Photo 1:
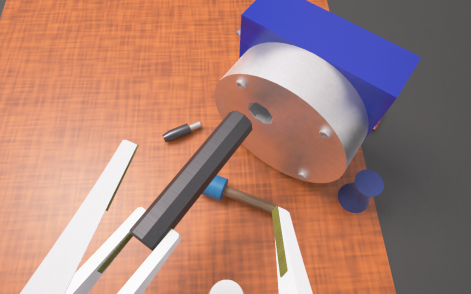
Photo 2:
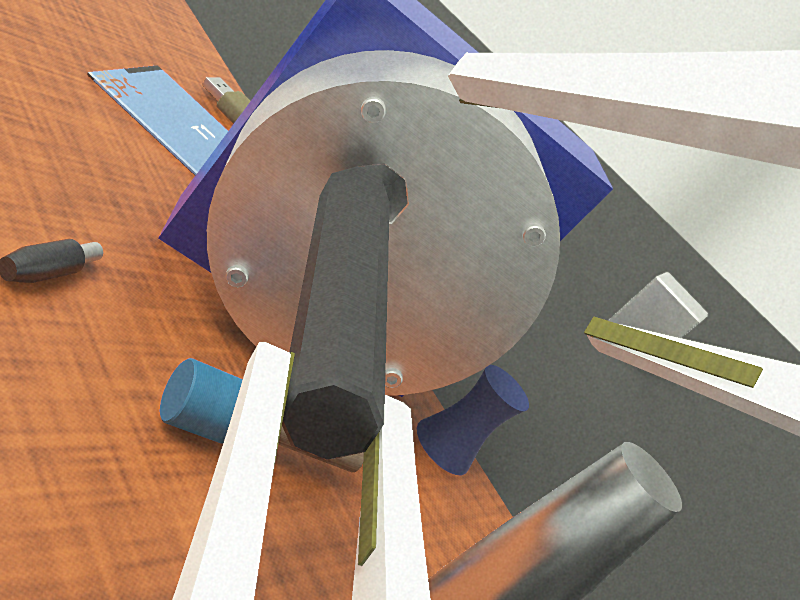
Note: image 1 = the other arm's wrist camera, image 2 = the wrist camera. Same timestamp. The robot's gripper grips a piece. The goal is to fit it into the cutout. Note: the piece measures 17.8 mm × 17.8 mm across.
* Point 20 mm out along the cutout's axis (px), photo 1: (243, 134)
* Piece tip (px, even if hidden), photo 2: (354, 197)
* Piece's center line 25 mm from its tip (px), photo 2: (350, 238)
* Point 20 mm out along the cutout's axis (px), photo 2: (373, 225)
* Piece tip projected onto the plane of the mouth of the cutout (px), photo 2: (356, 180)
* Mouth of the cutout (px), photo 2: (375, 195)
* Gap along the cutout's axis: 11.6 mm
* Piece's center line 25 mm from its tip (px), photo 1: (219, 147)
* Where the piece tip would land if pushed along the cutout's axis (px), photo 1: (251, 107)
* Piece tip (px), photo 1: (241, 119)
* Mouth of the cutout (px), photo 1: (260, 113)
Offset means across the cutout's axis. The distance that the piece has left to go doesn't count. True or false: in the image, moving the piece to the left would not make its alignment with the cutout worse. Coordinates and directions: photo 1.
False
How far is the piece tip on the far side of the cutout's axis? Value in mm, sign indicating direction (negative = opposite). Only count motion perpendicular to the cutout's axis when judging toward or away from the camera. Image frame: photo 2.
-4.1
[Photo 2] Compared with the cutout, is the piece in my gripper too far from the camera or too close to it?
It's too close to the camera.
